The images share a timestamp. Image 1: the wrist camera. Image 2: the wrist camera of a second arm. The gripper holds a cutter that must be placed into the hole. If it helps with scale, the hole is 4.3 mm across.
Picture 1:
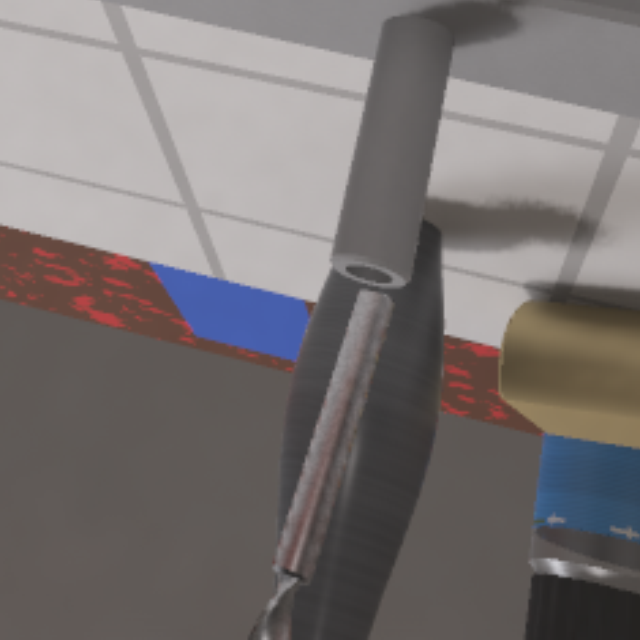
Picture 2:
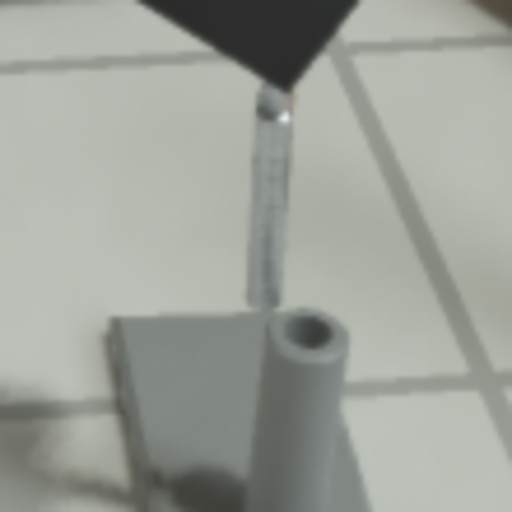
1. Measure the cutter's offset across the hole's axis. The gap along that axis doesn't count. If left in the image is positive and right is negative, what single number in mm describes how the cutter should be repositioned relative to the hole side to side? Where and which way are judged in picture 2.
-4.1 mm
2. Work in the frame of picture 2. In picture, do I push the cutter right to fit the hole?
Yes
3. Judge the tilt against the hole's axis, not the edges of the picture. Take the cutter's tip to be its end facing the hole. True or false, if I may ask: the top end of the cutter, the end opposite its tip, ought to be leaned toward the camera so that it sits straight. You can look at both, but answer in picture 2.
False
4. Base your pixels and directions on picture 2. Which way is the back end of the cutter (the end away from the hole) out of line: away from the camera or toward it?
Toward it
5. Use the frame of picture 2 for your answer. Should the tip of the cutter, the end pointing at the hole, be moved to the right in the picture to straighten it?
No
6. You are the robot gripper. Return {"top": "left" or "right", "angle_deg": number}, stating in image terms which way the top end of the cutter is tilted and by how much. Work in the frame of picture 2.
{"top": "left", "angle_deg": 2}
